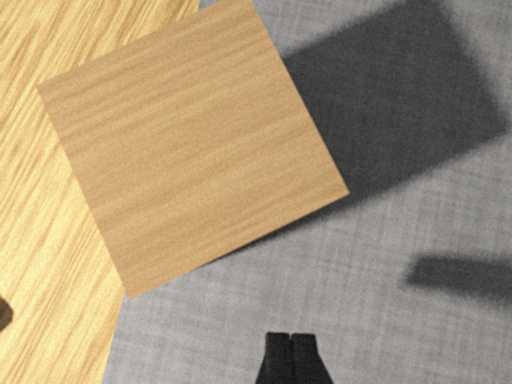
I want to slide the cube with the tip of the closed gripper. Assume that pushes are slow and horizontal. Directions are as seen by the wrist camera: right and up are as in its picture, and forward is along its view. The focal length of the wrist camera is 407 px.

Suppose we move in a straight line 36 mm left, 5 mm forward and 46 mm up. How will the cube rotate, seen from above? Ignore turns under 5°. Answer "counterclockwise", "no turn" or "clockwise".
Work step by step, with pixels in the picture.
The push goes from [289, 347] to [165, 186].
In the picture, it goes mostly up.
The center of mass is at [205, 160]. Projected to the push's height, it's at [198, 151].
The push's line passes left of the center of mass.
Pushing up, left of the center of mass, turns it clockwise.
Answer: clockwise

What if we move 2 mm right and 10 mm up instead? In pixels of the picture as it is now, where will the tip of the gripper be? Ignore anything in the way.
[296, 311]
